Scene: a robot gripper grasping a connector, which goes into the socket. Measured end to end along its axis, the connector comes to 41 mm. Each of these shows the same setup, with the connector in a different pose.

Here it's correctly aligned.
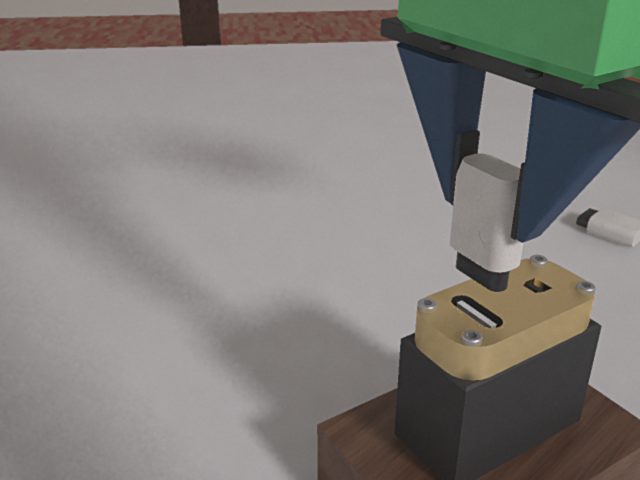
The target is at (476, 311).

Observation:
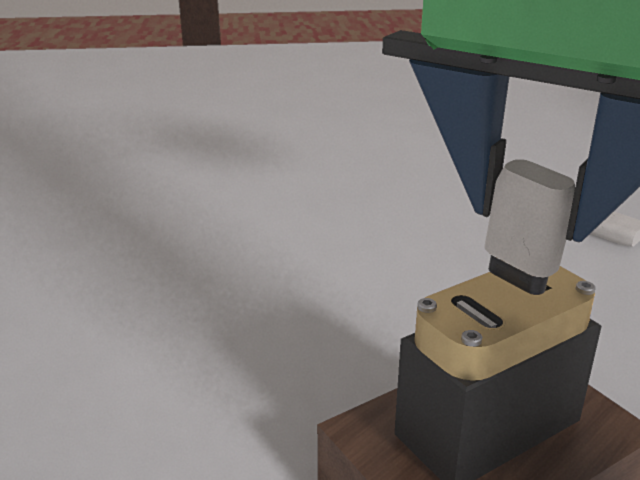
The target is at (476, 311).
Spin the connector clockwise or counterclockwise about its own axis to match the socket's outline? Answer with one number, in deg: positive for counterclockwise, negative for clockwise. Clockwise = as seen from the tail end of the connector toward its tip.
-10
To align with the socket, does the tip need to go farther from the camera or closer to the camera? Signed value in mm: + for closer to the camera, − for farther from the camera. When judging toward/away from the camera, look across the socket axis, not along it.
5.0
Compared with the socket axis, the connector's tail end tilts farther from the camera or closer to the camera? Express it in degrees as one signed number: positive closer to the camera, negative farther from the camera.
3
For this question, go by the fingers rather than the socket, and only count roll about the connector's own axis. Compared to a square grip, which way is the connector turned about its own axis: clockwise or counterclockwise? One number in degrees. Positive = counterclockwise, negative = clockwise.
-12
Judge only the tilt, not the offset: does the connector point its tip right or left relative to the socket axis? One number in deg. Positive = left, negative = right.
3
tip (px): (516, 279)
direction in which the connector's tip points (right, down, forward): [-0.03, 0.84, 0.54]
